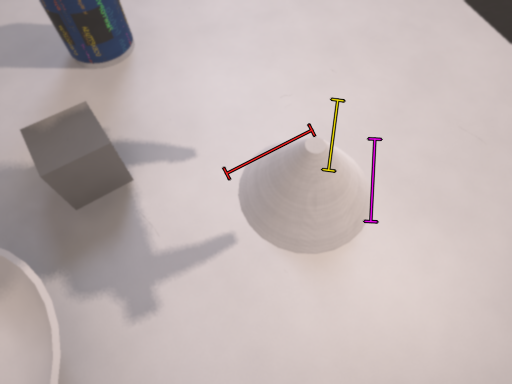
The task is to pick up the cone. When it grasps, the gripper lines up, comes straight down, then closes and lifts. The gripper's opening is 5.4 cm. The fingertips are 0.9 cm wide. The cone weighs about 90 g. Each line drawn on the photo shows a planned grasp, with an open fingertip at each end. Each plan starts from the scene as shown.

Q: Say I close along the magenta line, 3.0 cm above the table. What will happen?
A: The fingers miss it, and close on air.

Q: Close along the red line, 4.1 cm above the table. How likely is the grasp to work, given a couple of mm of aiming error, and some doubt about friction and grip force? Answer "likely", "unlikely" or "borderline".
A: unlikely

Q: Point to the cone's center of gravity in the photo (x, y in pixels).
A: (307, 179)
